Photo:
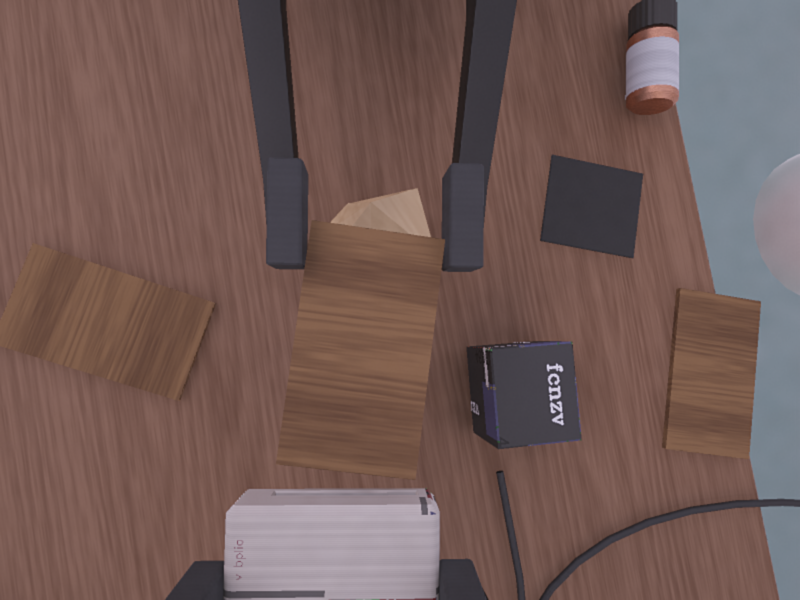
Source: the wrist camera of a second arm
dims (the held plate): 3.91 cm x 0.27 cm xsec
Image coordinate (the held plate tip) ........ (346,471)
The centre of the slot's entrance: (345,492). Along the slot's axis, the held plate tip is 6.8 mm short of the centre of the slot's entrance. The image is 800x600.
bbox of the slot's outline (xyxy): [273, 490, 416, 495]
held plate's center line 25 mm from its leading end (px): (358,382)
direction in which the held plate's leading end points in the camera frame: [-0.13, 0.99, -0.09]
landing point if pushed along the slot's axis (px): (345,496)
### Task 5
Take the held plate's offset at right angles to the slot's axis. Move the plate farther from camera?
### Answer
Yes
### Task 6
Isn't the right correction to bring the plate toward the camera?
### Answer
No
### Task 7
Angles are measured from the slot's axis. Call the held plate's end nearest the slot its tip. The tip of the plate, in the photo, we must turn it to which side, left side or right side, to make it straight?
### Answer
right
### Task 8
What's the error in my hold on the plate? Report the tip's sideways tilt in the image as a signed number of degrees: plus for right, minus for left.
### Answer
-7°
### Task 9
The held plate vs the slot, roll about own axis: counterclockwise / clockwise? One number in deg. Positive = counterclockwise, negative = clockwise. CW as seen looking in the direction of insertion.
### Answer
2
